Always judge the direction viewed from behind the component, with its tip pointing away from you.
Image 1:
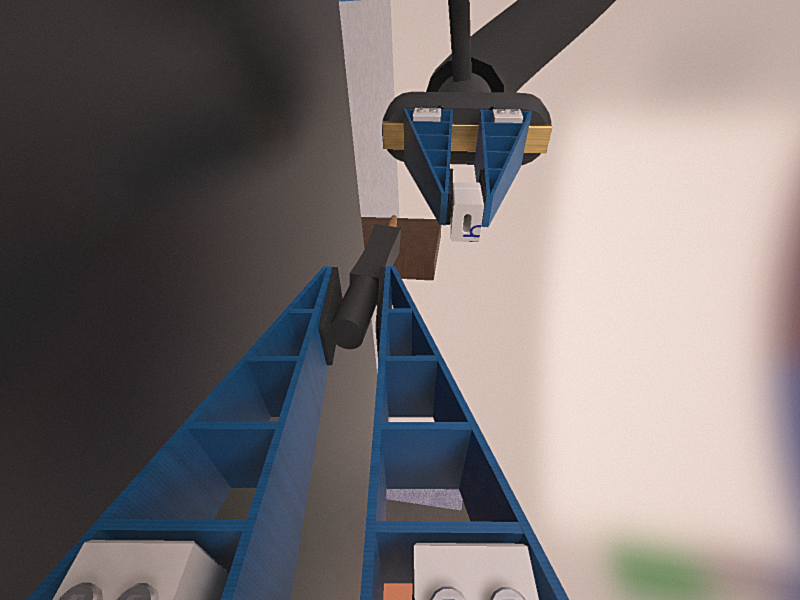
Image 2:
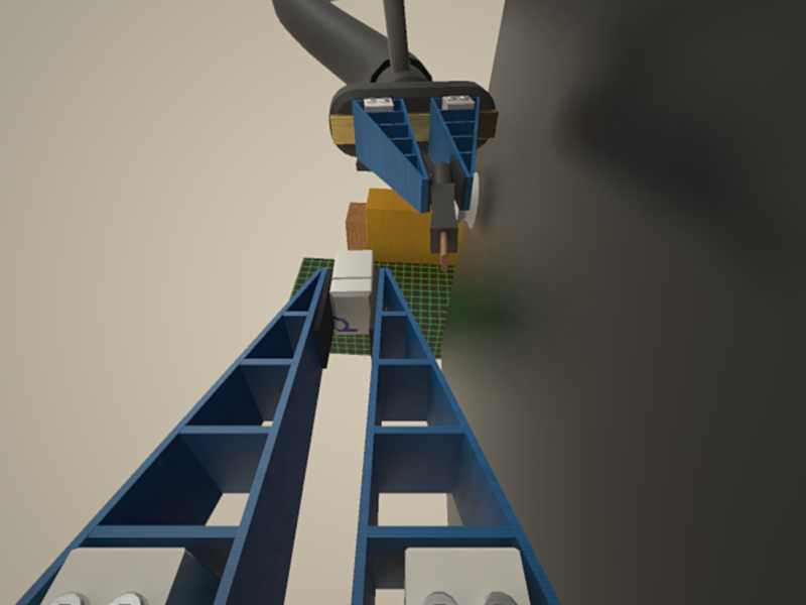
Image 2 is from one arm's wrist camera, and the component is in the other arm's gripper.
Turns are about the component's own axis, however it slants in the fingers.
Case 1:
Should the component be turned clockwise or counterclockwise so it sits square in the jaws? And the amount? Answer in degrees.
4.9° counterclockwise
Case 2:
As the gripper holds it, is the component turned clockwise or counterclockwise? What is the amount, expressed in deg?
4.9° clockwise
